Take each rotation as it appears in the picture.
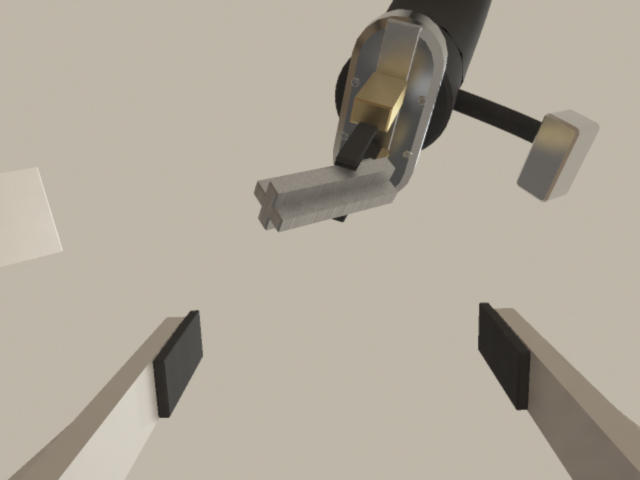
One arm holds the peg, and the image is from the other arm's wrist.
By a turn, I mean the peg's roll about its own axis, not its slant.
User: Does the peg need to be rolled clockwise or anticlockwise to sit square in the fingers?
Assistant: Anticlockwise
